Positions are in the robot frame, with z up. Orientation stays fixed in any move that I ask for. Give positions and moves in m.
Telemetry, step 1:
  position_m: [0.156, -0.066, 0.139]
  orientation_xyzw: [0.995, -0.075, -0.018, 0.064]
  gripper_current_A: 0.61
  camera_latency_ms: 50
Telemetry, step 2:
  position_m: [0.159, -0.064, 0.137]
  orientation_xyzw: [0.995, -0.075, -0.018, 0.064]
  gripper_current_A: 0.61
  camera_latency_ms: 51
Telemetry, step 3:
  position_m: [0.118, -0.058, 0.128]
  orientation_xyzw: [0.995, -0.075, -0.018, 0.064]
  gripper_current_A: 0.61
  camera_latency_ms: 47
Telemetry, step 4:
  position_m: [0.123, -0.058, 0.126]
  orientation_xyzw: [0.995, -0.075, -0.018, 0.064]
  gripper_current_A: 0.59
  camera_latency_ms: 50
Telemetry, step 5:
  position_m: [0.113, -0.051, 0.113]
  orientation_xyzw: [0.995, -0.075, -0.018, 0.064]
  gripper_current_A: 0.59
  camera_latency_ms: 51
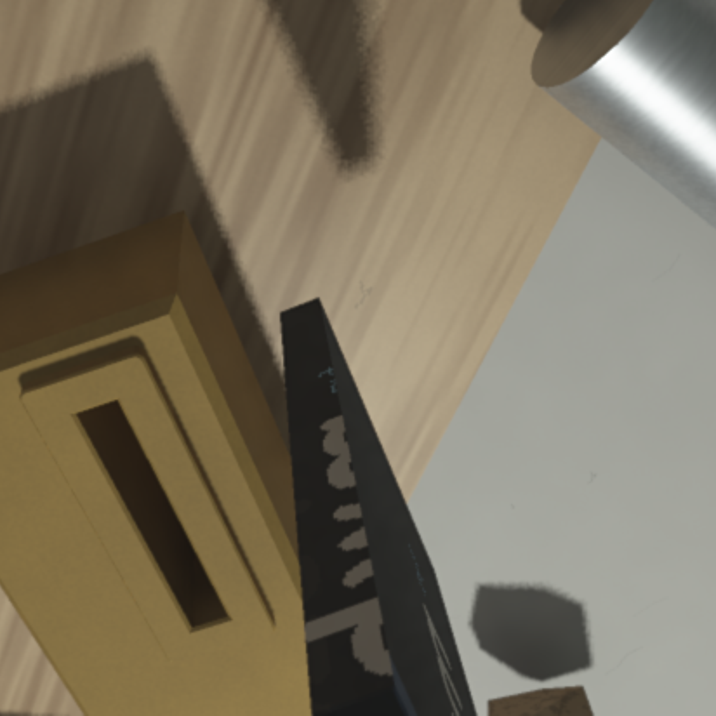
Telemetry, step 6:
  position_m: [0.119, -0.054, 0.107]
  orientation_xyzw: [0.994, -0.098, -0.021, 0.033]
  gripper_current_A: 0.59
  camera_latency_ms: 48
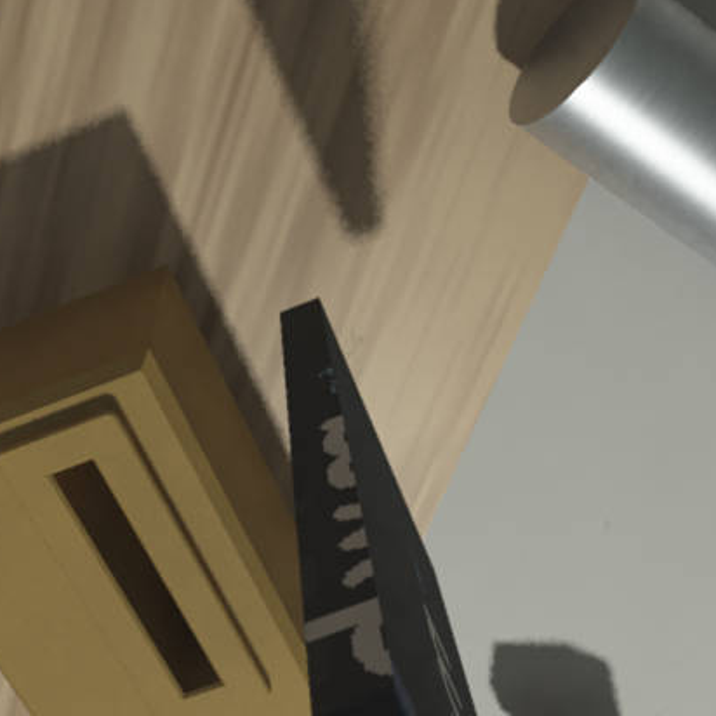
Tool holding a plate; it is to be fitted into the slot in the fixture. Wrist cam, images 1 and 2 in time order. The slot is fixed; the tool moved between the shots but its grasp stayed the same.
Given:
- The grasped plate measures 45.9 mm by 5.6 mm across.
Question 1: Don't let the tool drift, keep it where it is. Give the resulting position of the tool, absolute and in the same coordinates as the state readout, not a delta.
[0.119, -0.054, 0.107]
